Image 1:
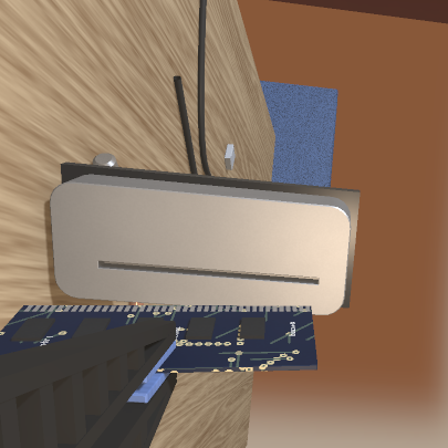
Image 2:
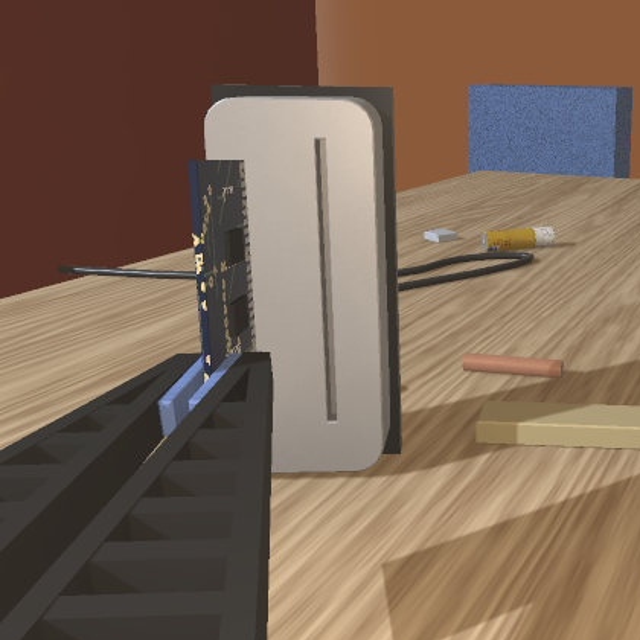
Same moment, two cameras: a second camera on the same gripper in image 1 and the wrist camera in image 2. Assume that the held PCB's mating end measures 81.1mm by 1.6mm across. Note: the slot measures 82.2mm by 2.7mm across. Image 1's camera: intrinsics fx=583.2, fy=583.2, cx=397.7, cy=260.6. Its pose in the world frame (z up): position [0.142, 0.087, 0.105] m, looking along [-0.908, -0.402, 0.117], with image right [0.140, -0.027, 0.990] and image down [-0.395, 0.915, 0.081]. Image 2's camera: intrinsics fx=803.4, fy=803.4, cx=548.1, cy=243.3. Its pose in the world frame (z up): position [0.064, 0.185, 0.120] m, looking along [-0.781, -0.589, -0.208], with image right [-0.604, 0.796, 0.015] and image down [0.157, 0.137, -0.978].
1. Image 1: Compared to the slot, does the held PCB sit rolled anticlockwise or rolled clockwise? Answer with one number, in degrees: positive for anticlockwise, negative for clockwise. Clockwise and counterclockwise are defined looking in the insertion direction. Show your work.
Across its leading end, its midline runs from (31, 307) to (305, 307)
Matched to the slot, that would run from (31, 303) to (304, 310)
So it's rolled about 2° anticlockwise
Final answer: 2
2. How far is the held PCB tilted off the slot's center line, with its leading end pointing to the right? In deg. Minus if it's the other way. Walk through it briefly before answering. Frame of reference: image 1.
Leading end at (174, 307)
10 mm back along its center line: (168, 323)
If it were straight, that would be at (164, 321)
The difference has a component of 3.6 px to the right
At about 3.62 px/mm, that's 3.6 / 3.62 = 1.0 mm
Its back end leans asin(1.0 / 10) = 6° that way, so its leading end points to the left
Final answer: -6
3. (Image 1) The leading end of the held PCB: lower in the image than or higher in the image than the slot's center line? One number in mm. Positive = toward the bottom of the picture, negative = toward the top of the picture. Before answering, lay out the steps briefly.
Leading end at (174, 307), slot at (210, 273)
Gap along the axis ≈ 49.8 mm
Pushed straight in, it lands at (210, 257)
Its miss has a component of 15.5 px toward the top of the picture
Scale that way ≈ 2.5 px/mm
Offset = 15.5 / 2.5 = 6.2 mm
Final answer: -6.2
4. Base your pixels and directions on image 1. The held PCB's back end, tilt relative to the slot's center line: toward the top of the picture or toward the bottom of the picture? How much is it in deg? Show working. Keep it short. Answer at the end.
Leading end at (174, 307)
10 mm back along its center line: (168, 323)
If it were straight, that would be at (164, 321)
The difference has a component of 2.6 px toward the bottom of the picture
At about 3.26 px/mm, that's 2.6 / 3.26 = 0.8 mm
Its back end leans asin(0.8 / 10) = 5° that way, so its leading end points toward the top of the picture
Final answer: 5° down
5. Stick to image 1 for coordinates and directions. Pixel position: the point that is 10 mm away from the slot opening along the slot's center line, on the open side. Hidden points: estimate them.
(204, 282)
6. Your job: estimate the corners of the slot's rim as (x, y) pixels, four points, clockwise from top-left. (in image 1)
(100, 261), (316, 278), (315, 284), (100, 268)
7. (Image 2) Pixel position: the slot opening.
(326, 286)
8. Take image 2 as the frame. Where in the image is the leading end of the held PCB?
(252, 344)
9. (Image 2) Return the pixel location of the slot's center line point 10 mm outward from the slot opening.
(318, 295)
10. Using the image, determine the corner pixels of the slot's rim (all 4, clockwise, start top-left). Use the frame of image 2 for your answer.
(315, 142), (325, 142), (336, 419), (327, 419)
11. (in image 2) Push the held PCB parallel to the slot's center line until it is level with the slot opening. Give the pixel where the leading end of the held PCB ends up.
(303, 286)
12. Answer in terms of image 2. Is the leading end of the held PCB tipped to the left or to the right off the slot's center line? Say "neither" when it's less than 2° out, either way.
left
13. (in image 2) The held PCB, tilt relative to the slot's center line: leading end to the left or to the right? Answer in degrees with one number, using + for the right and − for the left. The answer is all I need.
-4
